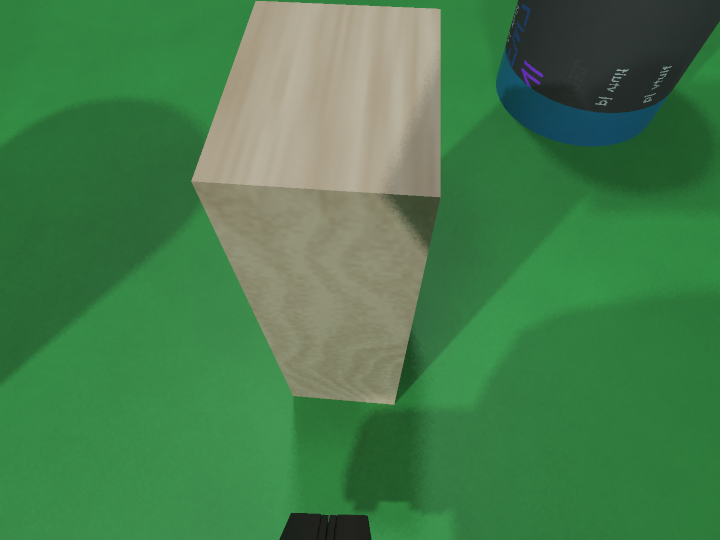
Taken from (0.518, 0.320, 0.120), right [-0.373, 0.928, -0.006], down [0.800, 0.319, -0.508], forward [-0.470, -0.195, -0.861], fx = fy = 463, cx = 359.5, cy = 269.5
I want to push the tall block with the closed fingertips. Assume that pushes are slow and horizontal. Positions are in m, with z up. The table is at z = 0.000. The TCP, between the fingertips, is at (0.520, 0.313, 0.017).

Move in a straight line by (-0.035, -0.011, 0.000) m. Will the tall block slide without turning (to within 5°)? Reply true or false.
true

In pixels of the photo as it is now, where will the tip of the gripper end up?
(345, 355)

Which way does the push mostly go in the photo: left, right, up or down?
up

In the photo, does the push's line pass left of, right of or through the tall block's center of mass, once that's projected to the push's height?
Through it

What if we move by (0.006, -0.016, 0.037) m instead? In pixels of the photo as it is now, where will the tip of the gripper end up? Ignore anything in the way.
(174, 529)

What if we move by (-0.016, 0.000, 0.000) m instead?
(359, 457)
